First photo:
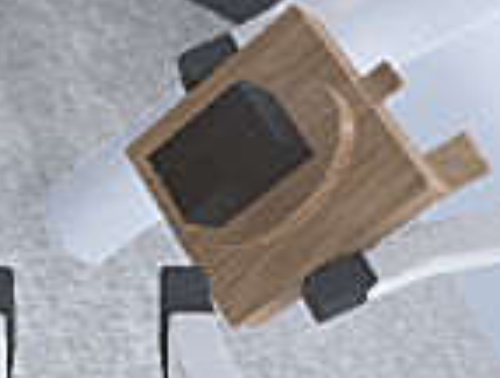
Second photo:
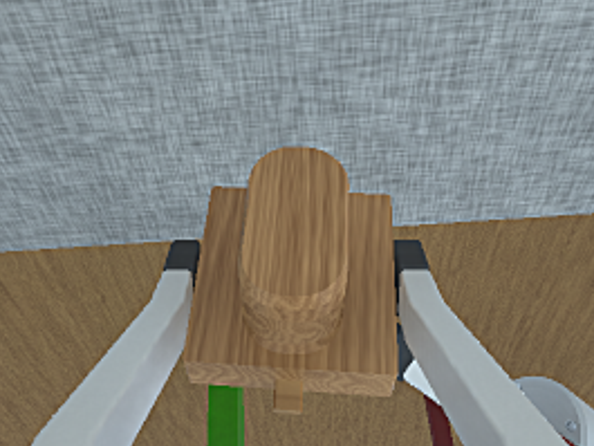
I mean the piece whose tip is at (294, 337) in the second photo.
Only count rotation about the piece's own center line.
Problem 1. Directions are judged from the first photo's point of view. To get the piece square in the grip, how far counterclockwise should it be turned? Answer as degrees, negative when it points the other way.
-4
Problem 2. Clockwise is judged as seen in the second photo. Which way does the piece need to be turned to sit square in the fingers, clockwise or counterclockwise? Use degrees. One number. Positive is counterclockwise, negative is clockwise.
4
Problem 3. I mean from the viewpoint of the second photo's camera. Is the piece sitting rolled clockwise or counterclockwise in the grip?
Clockwise
